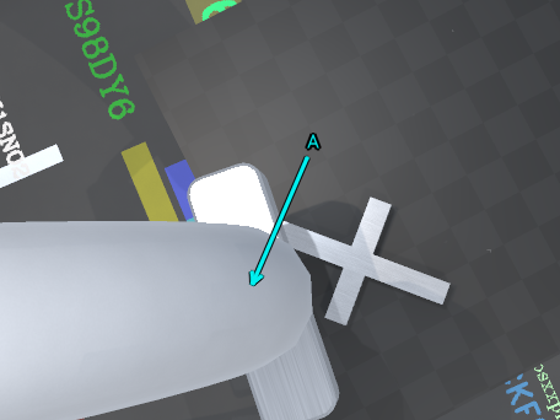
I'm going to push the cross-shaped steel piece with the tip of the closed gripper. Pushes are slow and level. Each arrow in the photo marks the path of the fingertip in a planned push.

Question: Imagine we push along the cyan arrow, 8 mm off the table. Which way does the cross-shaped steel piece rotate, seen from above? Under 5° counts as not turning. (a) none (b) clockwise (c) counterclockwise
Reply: c
